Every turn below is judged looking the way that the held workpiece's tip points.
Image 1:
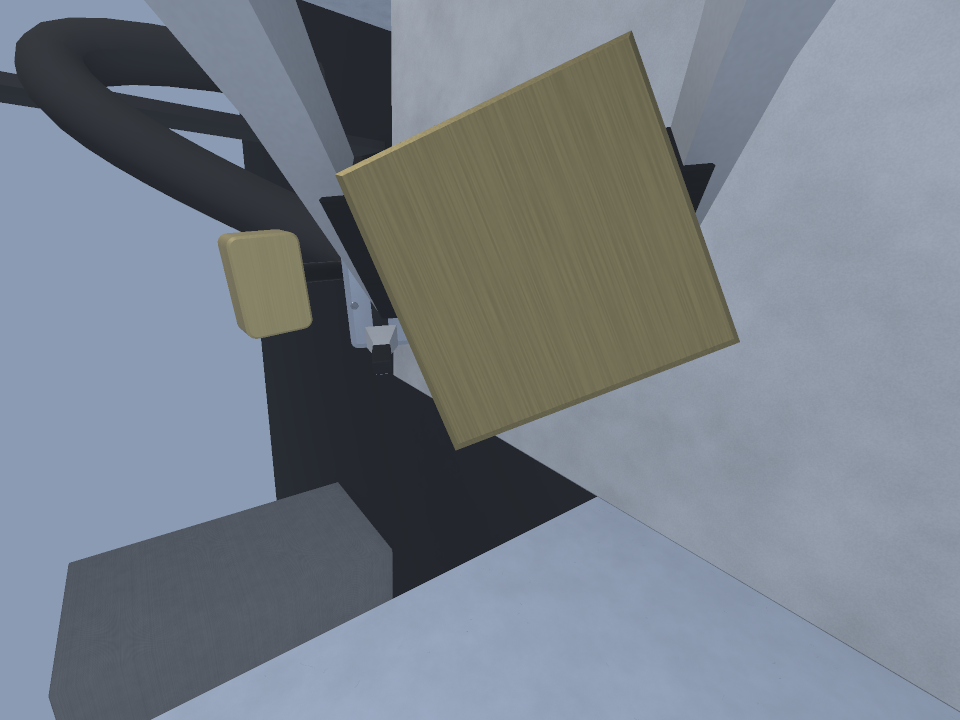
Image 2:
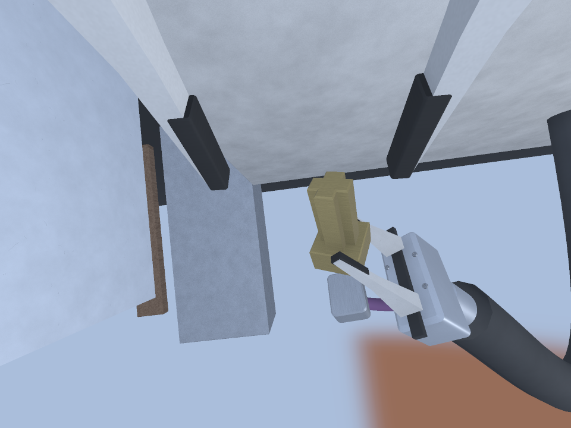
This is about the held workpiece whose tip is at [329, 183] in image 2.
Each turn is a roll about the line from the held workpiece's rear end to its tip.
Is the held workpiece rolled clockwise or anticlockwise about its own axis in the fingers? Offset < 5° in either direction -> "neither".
Anticlockwise
